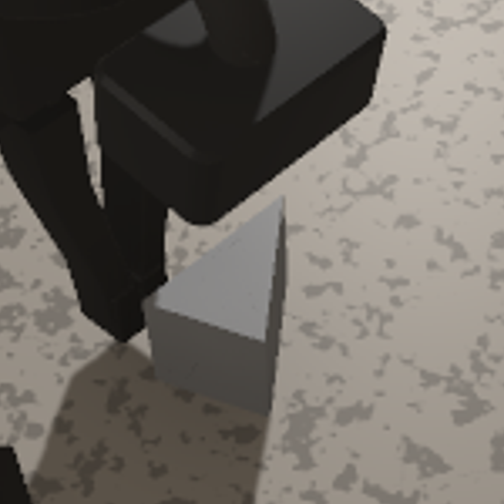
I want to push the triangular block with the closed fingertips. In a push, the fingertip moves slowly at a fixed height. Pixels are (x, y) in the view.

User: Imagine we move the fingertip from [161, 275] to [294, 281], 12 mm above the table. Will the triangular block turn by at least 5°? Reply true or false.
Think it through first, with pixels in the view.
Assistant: In the view, it goes mostly right.
The center of mass is at [235, 317]. Projected to the push's height, it's at [236, 330].
The push's line passes above the center of mass.
Pushing right, above the center of mass, turns it clockwise.
Answer: true
